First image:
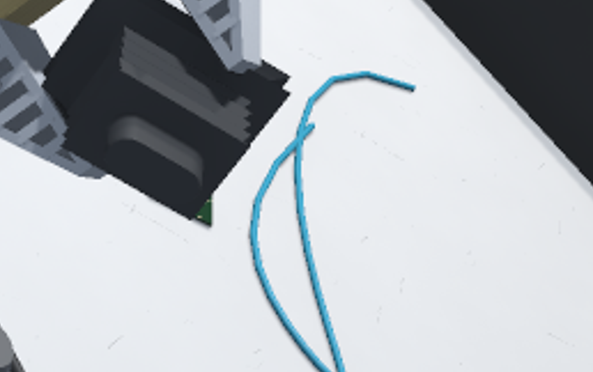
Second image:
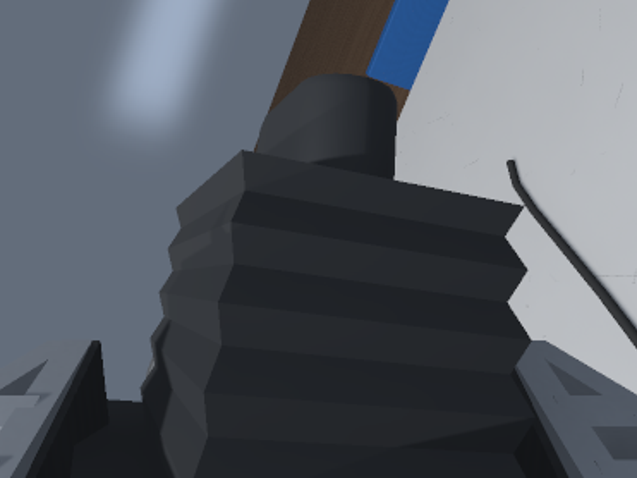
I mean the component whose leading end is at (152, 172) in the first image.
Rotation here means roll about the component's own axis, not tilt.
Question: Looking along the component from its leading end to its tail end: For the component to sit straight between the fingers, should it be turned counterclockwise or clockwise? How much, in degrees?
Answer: 19 deg clockwise
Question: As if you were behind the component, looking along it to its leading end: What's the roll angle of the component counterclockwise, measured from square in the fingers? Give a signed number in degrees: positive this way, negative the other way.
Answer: -19
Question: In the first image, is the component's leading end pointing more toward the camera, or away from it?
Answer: Toward
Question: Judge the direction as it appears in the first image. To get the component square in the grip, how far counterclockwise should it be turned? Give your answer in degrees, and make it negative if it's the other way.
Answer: -19
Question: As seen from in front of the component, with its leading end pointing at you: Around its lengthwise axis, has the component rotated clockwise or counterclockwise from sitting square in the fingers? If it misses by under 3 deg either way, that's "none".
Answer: Counterclockwise
